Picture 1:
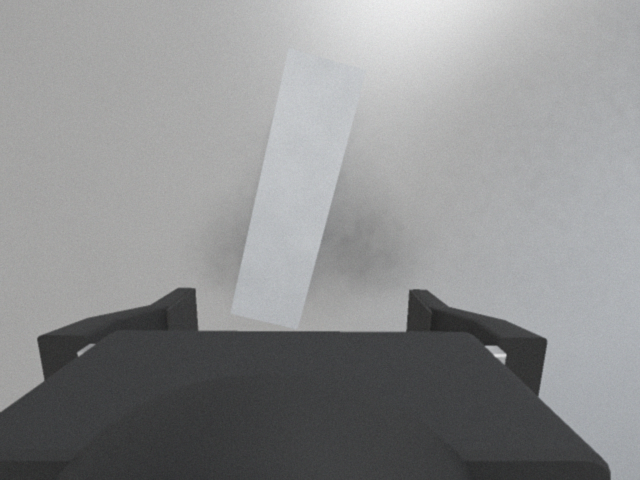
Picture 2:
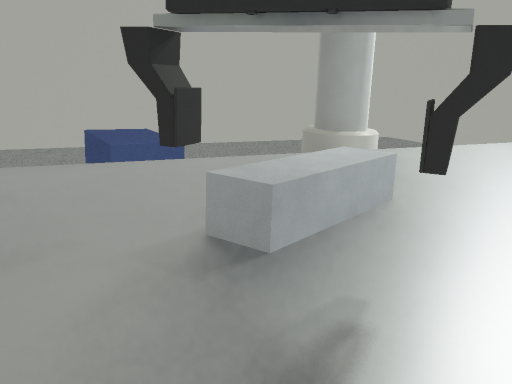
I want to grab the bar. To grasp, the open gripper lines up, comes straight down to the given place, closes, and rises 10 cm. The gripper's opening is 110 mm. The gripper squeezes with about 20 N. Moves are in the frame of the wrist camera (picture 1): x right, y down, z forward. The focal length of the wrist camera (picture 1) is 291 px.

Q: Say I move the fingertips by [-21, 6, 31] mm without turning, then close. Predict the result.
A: It's held firmly, and lifts cleanly.

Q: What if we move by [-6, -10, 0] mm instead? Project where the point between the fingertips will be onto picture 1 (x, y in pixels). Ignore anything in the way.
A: [291, 290]

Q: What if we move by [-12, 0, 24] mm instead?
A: [285, 300]

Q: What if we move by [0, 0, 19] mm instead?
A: [304, 302]
